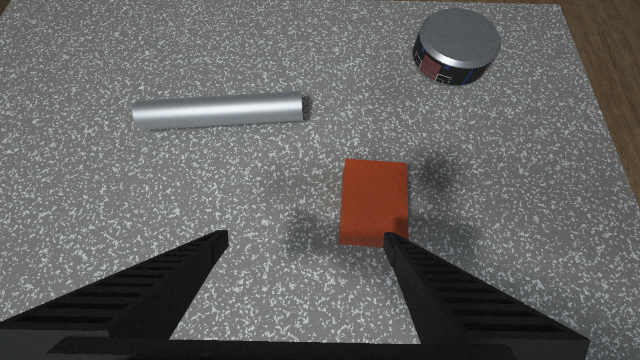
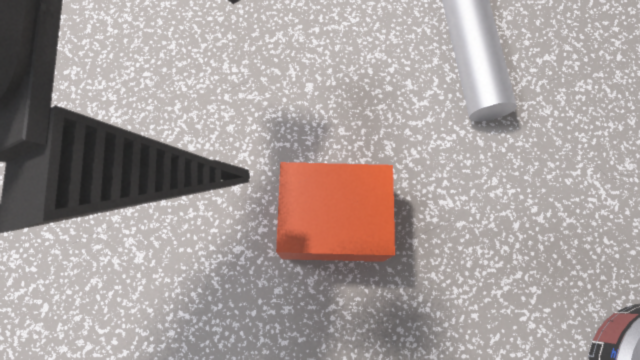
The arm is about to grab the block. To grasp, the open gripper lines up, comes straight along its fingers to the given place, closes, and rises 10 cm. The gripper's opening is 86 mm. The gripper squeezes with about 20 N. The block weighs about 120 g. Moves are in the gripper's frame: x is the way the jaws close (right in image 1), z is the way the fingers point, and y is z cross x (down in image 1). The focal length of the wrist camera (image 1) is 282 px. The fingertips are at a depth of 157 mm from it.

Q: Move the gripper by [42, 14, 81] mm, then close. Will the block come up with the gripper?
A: Yes

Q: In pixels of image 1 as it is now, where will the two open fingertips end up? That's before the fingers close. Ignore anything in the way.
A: [311, 212] and [413, 214]

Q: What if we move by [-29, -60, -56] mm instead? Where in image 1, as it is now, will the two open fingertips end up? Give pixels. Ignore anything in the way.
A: [67, 135] and [338, 138]

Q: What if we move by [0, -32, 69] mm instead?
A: [255, 161] and [367, 162]

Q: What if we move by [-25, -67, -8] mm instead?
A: [161, 113] and [342, 115]

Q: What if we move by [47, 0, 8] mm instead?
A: [313, 232] and [461, 234]
